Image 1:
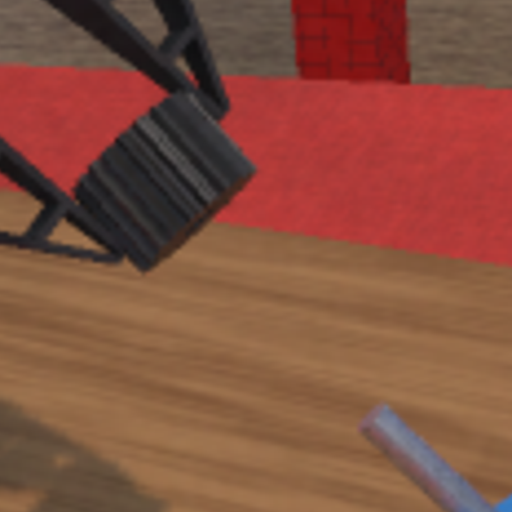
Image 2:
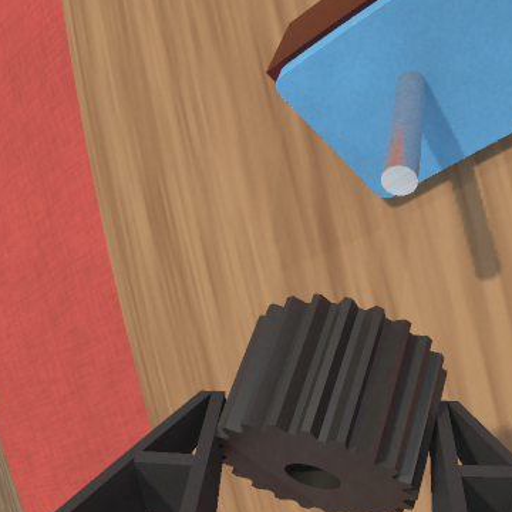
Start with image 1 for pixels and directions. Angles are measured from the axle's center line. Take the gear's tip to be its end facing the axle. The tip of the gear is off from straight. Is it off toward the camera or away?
toward
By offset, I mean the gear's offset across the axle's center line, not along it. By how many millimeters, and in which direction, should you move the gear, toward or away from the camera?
2.7 mm away from the camera
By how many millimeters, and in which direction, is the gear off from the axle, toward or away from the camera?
2.7 mm toward the camera
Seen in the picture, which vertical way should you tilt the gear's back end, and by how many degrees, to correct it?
Down, 5°
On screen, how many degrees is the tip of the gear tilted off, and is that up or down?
5°, down
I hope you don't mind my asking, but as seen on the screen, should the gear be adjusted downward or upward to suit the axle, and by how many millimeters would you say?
Downward, 4.0 mm
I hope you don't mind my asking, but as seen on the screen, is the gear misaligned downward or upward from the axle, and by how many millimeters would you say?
Upward, 4.0 mm
